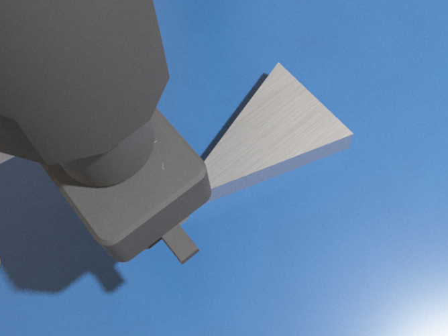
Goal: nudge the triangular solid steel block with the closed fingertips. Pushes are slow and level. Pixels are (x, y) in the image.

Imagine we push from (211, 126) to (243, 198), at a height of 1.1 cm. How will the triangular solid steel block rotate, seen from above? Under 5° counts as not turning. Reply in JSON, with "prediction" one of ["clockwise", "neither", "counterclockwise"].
{"prediction": "counterclockwise"}
